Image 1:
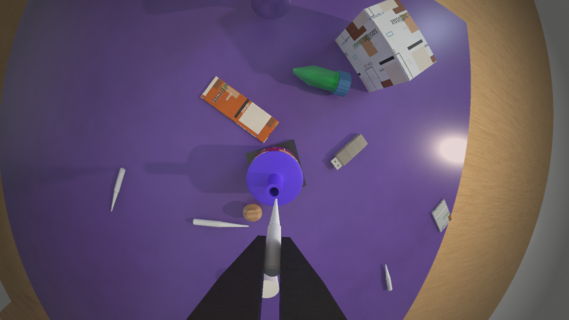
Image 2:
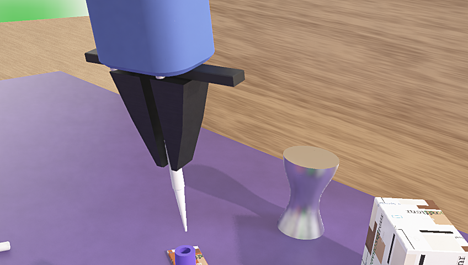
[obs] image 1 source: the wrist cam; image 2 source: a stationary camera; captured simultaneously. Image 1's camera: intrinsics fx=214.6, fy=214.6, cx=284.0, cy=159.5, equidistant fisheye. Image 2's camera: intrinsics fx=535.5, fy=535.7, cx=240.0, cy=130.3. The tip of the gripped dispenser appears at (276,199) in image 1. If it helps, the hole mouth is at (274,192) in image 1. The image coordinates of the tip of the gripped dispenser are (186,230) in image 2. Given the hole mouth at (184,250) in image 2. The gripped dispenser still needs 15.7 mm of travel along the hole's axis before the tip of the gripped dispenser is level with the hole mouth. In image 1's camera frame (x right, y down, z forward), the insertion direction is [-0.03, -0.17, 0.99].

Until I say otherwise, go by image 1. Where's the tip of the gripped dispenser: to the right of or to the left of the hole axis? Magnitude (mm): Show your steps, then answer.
Tip at (276,199), hole at (274,192)
Gap along the axis ≈ 15.7 mm
Pushed straight in, it lands at (276,192)
Its miss has a component of 2.1 px to the right
Scale that way ≈ 1.28 px/mm
Offset = 2.1 / 1.28 = 1.6 mm
So: 1.6 mm right

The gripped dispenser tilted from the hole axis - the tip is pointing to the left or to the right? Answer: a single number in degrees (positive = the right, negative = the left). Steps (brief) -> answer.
Tip at (276,199)
50 mm back along its center line: (273,245)
If it were straight, that would be at (275,233)
The difference has a component of 1.5 px to the left
At about 1.99 px/mm, that's 1.5 / 1.99 = 0.8 mm
Its tail end leans asin(0.8 / 50) = 1° that way, so its tip points to the right
So: 1

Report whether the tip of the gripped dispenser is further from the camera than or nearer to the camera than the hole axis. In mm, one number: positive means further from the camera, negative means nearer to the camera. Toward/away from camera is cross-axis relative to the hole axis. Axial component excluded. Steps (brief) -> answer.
Image 1: tip at (276,199), hole at (274,192)
Image 2: tip at (186,230), hole at (184,250)
Let g be the gap along the axis, d the offset away from image 1's camera, and s the offset to the right in image 1
s ≈ 1.7 mm
In image 1 it looks 5.1 mm out along the axis: 0.31 g + 0.95 d - 0.02 s = 5.1
In image 2 it looks 12.6 mm out along the axis: 0.85 g - 0.41 d - 0.34 s = 12.6
Solving: g = 15.6 mm, d = 0.3 mm
So: 0.3

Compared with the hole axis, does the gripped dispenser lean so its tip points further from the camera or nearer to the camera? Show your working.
Tip at (276,199)
50 mm back along its center line: (273,245)
If it were straight, that would be at (275,233)
The difference has a component of 13.1 px further from the camera
At about 1.67 px/mm, that's 13.1 / 1.67 = 7.8 mm
Its tail end leans asin(7.8 / 50) = 9° that way, so its tip points nearer to the camera
So: nearer
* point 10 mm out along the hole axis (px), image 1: (273,196)
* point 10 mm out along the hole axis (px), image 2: (184,237)
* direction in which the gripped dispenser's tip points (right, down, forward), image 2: [0.09, 0.89, 0.45]
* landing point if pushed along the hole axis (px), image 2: (186,251)
